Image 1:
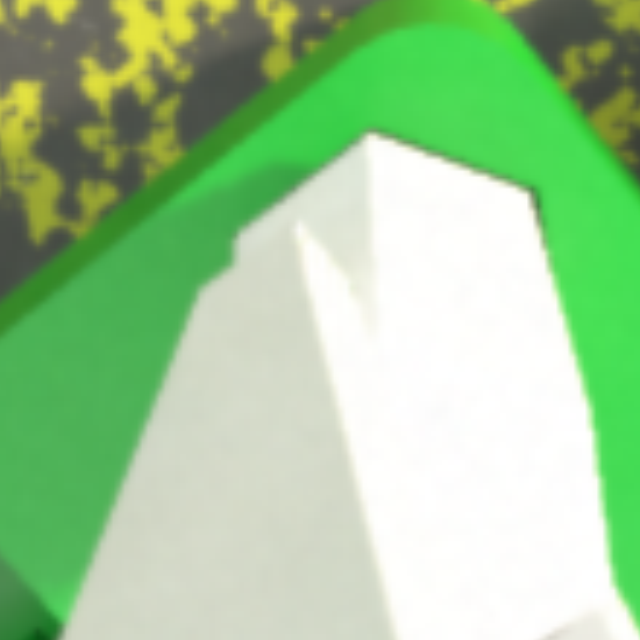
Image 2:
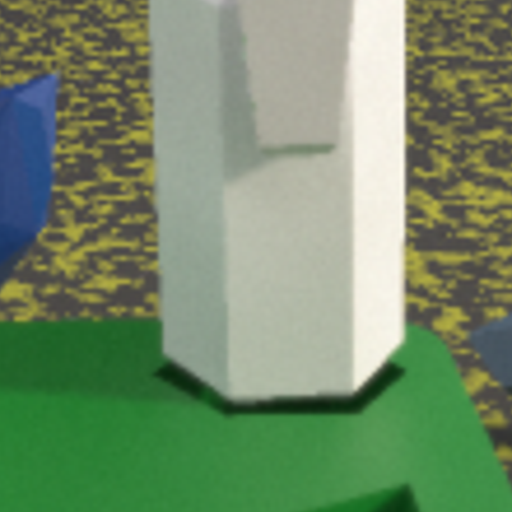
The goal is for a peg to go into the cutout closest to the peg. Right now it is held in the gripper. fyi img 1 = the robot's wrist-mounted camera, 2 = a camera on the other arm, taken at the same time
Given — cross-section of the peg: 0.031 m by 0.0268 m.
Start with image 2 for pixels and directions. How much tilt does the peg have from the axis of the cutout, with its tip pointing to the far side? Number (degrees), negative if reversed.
7

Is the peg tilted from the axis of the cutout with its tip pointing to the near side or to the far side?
Far side

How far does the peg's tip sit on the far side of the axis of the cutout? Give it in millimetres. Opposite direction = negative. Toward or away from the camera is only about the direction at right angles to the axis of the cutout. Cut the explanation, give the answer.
1
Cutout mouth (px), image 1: (399, 298)
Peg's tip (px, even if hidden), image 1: (393, 288)
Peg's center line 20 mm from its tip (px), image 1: (399, 367)
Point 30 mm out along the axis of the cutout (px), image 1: (398, 382)
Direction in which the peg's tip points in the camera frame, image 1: [-0.04, -0.19, 0.98]
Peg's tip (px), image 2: (283, 354)
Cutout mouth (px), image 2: (280, 372)
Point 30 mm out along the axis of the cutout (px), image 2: (286, 147)
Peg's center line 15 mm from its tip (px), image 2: (281, 249)
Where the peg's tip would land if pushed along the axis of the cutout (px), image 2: (283, 368)
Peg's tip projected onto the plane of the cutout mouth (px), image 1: (393, 284)
